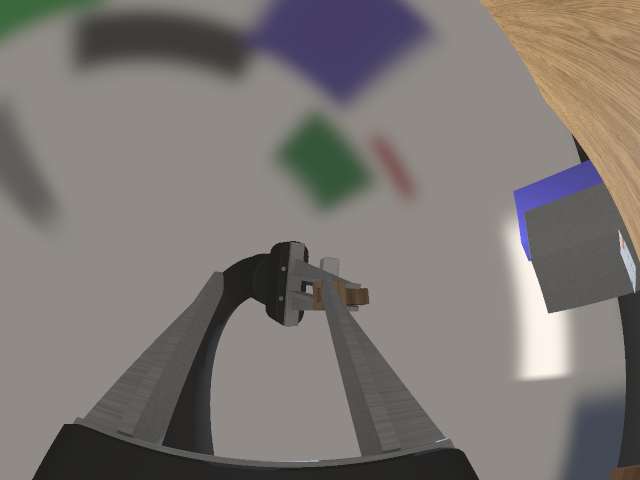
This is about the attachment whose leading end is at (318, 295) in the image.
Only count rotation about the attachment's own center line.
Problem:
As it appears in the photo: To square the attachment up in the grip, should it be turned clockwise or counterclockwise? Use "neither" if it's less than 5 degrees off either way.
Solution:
Clockwise
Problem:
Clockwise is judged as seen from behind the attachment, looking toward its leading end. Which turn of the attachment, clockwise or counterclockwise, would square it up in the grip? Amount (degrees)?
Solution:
15 degrees counterclockwise
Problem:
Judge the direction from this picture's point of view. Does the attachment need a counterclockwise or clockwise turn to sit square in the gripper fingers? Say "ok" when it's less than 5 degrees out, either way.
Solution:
Clockwise
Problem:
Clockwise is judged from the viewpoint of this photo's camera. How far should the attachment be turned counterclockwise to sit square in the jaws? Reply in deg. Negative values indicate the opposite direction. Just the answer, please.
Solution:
-15
